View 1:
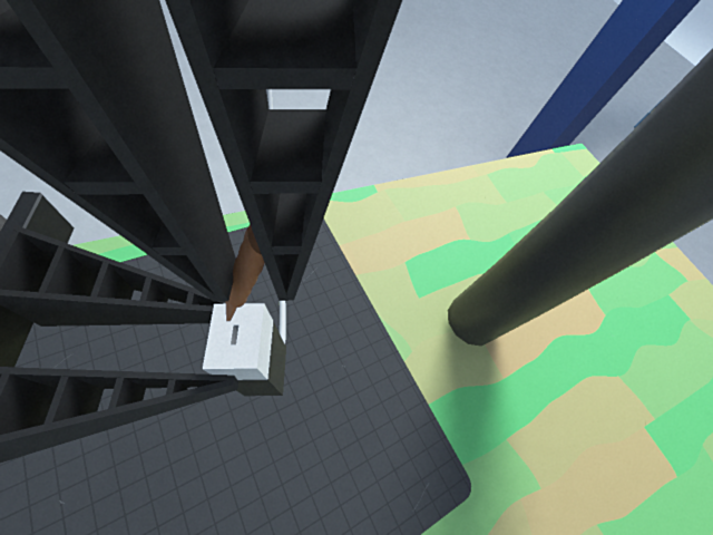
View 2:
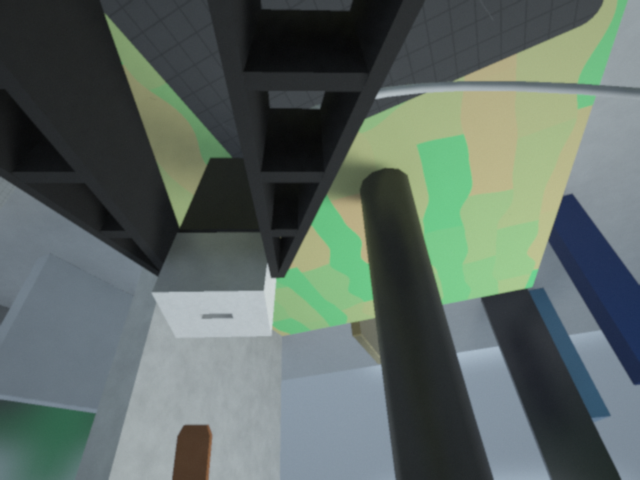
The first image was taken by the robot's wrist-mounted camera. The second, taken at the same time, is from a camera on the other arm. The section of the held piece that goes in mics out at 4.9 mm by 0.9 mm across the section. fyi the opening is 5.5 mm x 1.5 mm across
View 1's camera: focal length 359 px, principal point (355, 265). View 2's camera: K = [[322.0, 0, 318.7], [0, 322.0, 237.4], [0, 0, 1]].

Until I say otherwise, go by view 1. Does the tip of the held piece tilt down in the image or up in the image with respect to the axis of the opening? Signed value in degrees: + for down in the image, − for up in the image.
1
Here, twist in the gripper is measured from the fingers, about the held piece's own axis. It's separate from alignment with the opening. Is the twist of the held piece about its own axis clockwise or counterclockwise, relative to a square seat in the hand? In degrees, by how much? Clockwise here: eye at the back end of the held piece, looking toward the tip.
Counterclockwise, 11 degrees
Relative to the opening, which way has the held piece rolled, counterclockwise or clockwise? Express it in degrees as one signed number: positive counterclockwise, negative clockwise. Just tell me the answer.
10
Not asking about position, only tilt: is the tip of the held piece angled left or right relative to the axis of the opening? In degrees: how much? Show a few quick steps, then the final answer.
Tip at (227, 313)
30 mm back along its center line: (254, 249)
If it were straight, that would be at (170, 242)
The difference has a component of 78.9 px right
At about 6.44 px/mm, that's 78.9 / 6.44 = 12.3 mm
Its back end leans asin(12.3 / 30) = 24° that way, so its tip points left
So: Left, 24 degrees
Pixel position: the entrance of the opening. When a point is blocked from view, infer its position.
(234, 334)
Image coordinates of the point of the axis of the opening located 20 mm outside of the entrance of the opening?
(209, 306)
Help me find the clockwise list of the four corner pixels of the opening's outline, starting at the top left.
(233, 324), (239, 324), (236, 345), (230, 345)
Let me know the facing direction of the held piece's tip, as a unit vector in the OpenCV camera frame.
[-0.43, 0.45, 0.79]
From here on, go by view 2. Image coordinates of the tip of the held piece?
(196, 424)
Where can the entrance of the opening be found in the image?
(216, 316)
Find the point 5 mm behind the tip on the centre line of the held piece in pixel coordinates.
(191, 466)
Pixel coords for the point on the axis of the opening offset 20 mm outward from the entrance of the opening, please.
(185, 450)
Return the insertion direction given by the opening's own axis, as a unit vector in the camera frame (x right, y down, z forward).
[-0.03, -0.68, 0.73]
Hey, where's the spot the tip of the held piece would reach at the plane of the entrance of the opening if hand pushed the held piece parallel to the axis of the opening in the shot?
(218, 324)
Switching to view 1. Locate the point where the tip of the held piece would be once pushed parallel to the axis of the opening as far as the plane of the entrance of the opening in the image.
(245, 335)
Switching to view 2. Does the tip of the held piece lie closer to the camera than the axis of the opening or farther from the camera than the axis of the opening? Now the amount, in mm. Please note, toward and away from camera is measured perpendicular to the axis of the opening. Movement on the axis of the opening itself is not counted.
Farther, 2.7 mm
